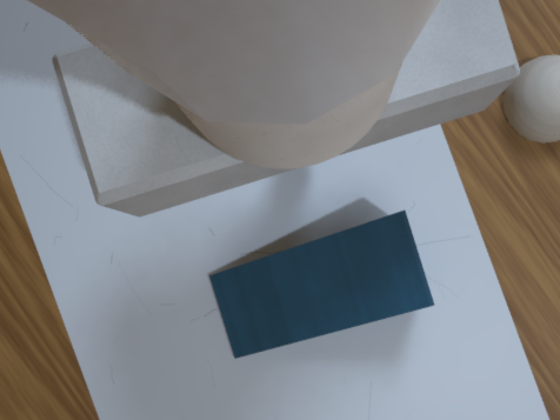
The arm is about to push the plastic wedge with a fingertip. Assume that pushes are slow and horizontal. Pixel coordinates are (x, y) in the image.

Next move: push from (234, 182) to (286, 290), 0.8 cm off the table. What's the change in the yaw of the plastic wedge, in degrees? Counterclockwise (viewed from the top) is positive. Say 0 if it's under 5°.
27
